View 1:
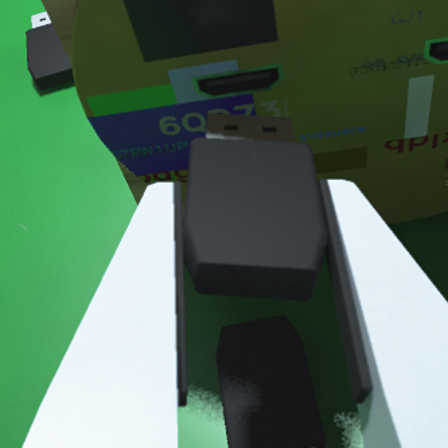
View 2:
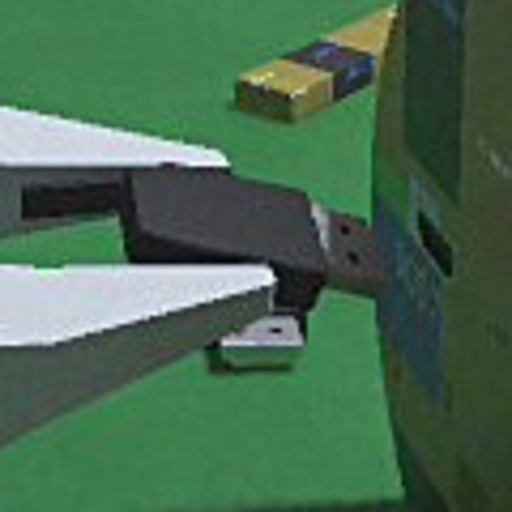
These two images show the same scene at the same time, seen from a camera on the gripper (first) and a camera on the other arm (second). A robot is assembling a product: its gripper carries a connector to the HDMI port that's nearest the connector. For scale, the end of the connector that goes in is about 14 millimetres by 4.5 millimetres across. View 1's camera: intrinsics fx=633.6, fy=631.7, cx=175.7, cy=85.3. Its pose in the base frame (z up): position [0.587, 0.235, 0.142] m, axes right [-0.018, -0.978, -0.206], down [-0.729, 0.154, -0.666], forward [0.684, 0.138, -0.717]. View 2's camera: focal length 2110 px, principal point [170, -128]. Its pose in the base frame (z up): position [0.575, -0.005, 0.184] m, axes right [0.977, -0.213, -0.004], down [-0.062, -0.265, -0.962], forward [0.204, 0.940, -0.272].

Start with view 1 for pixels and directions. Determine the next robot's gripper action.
Swing the connector's back end 3 degrees to the right and 17 degrees away from the viewer, pivoting on its tip. Roll it 12 degrees anticlockwise, as seen from its back end. Shift the connector 0.8 mm to the left and 1.1 mm toward the viewer. Then guide it straight in.
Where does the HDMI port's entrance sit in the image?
[238, 82]
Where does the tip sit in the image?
[248, 125]
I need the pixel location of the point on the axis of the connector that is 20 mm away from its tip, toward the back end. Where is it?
[251, 204]
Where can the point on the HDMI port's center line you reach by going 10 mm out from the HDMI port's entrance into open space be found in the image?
[243, 126]
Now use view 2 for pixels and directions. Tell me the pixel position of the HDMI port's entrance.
[436, 246]
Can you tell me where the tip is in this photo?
[372, 262]
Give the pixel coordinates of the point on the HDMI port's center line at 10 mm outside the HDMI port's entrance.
[364, 253]
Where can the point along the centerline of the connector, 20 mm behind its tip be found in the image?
[231, 234]
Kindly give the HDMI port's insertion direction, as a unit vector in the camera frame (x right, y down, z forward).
[0.98, -0.06, 0.20]
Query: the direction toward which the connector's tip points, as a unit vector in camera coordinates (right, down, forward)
[0.94, 0.23, 0.24]
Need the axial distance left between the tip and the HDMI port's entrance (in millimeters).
9.1 mm
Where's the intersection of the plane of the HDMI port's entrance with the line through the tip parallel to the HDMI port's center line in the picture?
[437, 256]
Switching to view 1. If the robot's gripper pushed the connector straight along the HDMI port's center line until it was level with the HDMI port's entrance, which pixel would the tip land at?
[243, 86]
